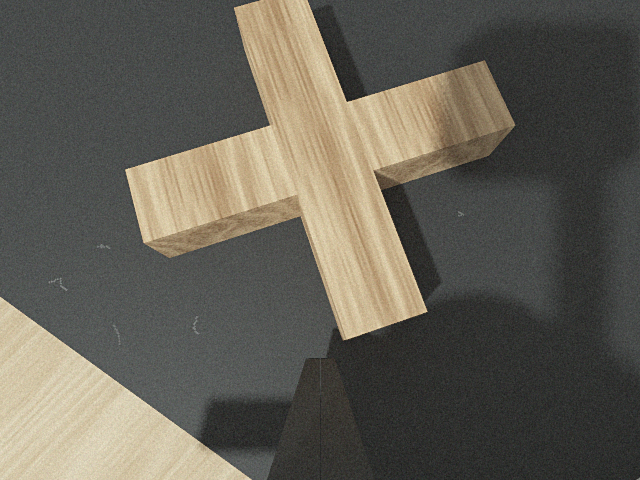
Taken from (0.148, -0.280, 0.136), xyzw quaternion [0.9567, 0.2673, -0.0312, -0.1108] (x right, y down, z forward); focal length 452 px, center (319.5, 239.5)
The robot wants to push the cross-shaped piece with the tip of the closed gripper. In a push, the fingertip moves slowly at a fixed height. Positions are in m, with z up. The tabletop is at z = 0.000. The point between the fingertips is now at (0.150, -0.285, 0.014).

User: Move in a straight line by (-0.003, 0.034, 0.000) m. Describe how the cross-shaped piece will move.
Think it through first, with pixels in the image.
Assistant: The push goes from (320, 367) to (373, 251).
In the image, it goes mostly up.
The center of mass is at (322, 162). Projected to the push's height, it's at (322, 157).
The push's line passes right of the center of mass.
Pushing up, right of the center of mass, turns it counterclockwise.
Answer: It slides, and turns counterclockwise by about 20° (seen from above).
